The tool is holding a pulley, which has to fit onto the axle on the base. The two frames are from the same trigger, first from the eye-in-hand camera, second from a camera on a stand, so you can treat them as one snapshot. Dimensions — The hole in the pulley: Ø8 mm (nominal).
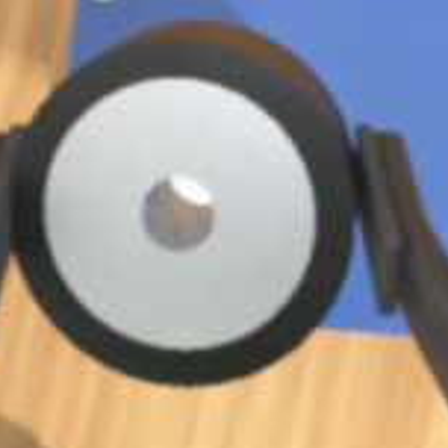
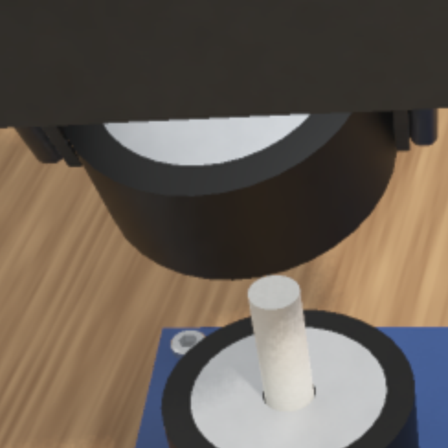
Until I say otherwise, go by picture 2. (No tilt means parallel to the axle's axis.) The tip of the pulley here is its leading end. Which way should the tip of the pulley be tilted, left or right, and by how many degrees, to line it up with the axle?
Left, 9 degrees
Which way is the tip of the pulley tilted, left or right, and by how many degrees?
Right, 9 degrees
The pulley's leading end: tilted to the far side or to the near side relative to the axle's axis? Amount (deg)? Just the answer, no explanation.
far side, 13°
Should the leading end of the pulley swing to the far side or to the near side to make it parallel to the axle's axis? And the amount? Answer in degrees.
near side, 13°
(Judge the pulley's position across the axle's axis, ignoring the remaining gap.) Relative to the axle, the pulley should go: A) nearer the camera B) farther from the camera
B
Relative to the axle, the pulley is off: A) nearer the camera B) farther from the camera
A
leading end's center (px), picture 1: (201, 171)
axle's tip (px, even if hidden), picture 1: (203, 145)
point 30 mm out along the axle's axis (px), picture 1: (199, 141)
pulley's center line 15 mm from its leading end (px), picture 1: (181, 207)
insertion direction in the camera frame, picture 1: [0.00, 0.20, 0.98]
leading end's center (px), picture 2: (252, 161)
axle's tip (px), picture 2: (273, 292)
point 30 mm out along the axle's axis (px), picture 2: (246, 115)
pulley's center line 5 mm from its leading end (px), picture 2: (242, 136)
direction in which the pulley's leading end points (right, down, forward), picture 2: [0.08, 0.48, 0.87]
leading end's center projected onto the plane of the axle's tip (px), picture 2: (275, 308)
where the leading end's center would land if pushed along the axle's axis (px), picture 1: (205, 169)
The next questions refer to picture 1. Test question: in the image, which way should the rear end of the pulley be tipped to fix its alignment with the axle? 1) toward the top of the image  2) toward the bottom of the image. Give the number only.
1
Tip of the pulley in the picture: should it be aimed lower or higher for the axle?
lower
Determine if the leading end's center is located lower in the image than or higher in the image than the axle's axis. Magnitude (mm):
lower, 3.5 mm
